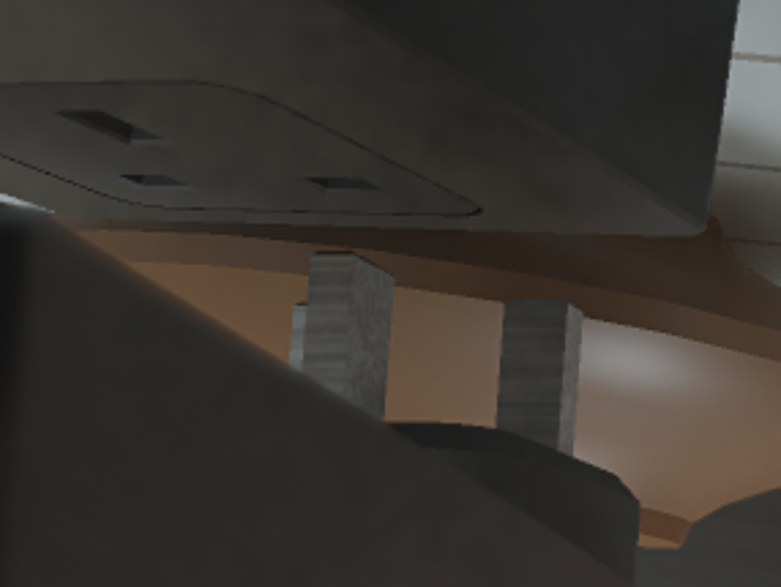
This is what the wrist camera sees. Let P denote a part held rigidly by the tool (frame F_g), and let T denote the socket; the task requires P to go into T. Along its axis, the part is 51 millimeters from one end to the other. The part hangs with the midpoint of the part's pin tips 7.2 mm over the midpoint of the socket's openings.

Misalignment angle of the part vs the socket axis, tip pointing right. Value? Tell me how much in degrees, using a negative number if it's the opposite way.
-3.7

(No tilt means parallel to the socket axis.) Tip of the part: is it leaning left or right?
Left.

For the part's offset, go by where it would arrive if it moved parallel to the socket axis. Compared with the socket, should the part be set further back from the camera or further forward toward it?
Further forward

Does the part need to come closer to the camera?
Yes.

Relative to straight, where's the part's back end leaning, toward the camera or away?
It's leaning toward the camera.

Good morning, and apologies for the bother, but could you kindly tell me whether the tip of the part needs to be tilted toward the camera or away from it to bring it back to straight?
Toward

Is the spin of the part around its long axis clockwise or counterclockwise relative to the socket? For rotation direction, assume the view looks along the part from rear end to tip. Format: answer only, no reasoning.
clockwise

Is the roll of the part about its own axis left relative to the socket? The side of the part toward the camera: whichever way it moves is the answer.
no

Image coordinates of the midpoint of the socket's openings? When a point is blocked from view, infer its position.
(175, 154)

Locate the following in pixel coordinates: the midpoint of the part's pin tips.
(392, 280)

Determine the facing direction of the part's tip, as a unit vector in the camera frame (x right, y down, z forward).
[0.07, -1.00, 0.02]

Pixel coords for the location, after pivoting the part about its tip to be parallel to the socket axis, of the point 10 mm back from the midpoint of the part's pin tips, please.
(376, 391)

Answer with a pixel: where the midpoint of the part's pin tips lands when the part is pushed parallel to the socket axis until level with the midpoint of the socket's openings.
(403, 201)

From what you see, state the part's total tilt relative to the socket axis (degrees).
4.8 degrees
